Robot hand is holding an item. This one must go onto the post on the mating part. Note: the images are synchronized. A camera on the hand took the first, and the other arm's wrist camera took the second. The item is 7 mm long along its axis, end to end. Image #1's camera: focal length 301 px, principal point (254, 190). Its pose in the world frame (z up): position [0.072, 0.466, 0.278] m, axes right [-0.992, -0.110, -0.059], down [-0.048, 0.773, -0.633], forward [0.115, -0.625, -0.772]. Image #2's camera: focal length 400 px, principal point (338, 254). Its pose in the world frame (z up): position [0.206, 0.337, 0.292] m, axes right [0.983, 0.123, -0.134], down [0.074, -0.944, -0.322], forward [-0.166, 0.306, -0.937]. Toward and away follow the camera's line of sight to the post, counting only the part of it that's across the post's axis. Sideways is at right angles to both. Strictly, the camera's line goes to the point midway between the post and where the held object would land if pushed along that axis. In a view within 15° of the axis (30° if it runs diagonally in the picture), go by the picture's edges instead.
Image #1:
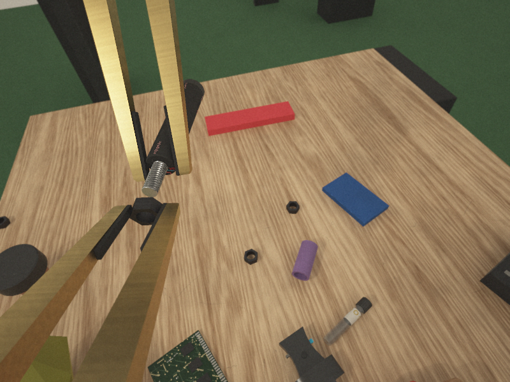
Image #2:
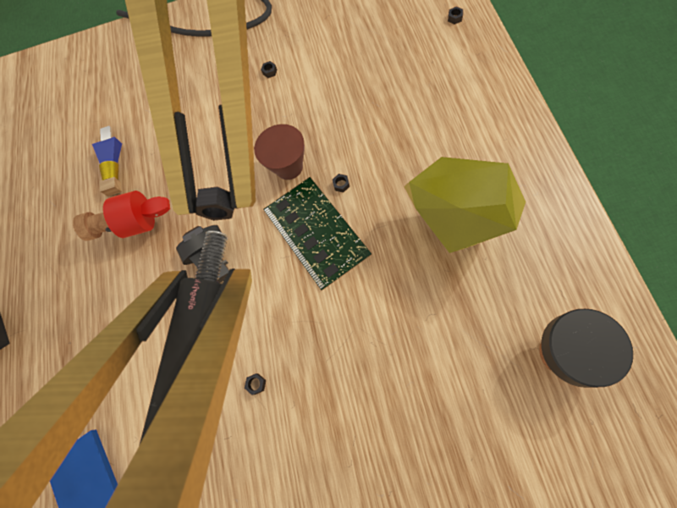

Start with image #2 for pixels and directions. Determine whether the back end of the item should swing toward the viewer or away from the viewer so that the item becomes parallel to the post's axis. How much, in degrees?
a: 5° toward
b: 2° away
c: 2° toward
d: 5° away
a
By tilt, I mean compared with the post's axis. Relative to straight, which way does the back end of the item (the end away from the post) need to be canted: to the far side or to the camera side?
Camera side
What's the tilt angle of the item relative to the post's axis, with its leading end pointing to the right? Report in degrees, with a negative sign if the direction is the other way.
+8
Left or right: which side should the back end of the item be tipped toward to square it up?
Right
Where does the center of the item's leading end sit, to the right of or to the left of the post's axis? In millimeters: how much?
2.5 mm left
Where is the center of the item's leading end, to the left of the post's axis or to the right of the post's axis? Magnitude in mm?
2.5 mm left
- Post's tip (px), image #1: (149, 192)
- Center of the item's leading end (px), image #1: (148, 205)
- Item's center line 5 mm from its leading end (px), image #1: (146, 214)
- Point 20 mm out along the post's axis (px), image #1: (134, 227)
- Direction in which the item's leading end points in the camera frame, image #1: [-0.05, -0.78, 0.63]
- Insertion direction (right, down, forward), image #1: [0.11, -0.77, 0.62]
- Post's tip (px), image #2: (217, 234)
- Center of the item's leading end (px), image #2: (214, 213)
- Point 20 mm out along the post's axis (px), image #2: (228, 184)
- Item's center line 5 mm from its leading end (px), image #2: (215, 200)
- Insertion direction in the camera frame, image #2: [-0.12, 0.94, -0.31]
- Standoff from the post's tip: 8.0 mm
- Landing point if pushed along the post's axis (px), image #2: (209, 233)
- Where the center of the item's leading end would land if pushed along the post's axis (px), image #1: (154, 192)
